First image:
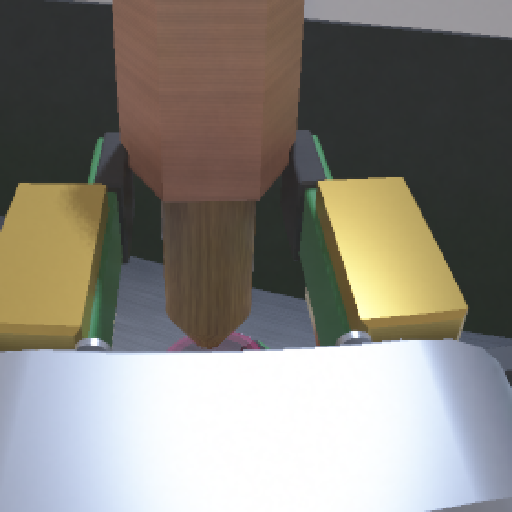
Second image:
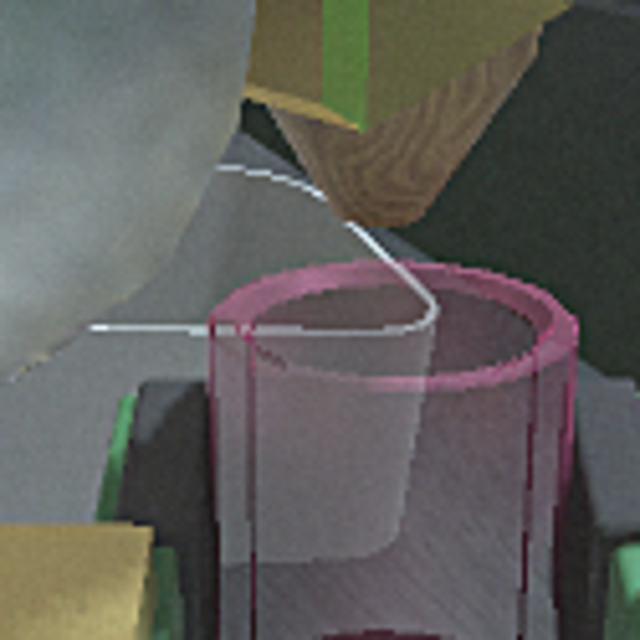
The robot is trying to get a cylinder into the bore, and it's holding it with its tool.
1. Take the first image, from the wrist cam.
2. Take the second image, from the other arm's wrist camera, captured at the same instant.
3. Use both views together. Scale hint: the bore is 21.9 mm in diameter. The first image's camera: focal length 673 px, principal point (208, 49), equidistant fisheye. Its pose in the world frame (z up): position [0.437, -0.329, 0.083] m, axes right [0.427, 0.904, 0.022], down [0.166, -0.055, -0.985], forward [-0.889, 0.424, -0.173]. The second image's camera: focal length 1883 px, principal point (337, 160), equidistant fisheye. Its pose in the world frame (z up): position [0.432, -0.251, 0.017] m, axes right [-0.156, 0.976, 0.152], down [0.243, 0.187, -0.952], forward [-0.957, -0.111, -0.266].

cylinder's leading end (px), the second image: (377, 206)
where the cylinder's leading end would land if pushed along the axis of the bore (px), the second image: (376, 326)
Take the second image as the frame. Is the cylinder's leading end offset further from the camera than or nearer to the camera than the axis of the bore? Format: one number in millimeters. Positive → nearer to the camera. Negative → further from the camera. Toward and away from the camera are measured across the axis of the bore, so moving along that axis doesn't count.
2.0
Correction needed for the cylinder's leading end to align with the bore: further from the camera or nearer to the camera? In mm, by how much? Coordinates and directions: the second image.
further, 2.0 mm
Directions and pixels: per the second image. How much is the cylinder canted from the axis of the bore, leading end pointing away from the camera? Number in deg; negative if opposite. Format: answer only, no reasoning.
9
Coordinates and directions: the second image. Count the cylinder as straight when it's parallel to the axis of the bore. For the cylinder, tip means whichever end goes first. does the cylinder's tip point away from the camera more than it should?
yes
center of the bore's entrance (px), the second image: (393, 317)
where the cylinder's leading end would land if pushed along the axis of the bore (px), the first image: (211, 364)
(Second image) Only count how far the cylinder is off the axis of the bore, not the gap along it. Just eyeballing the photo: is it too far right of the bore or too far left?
It's too far left.
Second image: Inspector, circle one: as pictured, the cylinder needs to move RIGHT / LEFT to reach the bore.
Right
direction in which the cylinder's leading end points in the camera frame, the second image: [-0.02, 0.91, 0.41]
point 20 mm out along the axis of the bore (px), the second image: (397, 53)
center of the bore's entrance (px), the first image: (211, 359)
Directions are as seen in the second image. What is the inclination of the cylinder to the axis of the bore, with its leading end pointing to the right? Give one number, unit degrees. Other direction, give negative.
-1
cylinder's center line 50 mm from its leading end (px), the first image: (208, 184)
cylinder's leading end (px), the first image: (208, 339)
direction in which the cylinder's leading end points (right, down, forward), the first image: [0.00, 0.93, 0.37]
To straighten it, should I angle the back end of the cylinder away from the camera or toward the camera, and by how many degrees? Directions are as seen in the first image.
Away from the camera, 8 degrees
